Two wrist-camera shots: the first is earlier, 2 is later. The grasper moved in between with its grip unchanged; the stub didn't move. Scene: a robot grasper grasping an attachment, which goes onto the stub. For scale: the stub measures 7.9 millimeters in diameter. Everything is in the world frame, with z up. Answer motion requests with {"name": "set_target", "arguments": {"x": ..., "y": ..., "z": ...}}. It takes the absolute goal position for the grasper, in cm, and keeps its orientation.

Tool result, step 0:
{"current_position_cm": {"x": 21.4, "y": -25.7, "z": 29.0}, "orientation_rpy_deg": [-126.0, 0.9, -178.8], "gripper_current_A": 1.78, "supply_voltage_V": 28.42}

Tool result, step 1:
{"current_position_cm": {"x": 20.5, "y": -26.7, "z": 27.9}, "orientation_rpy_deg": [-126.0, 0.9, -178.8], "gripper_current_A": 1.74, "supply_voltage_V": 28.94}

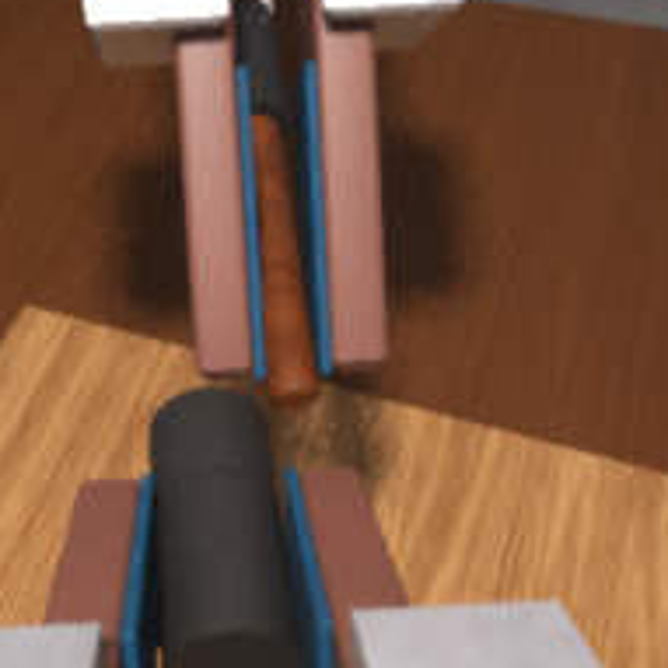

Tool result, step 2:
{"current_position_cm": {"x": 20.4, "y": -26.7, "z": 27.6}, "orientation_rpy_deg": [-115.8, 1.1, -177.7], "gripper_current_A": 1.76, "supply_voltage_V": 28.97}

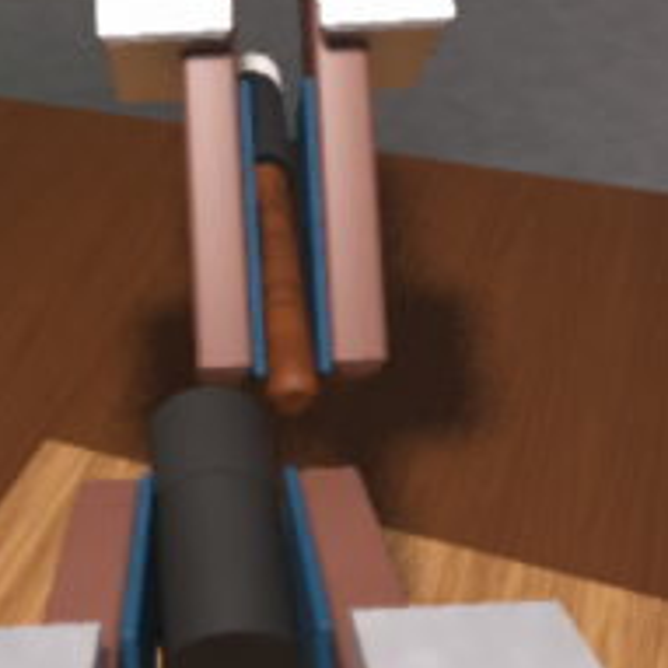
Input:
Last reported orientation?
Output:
[-115.8, 1.1, -177.7]
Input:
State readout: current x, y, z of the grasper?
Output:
{"x": 20.4, "y": -26.7, "z": 27.6}
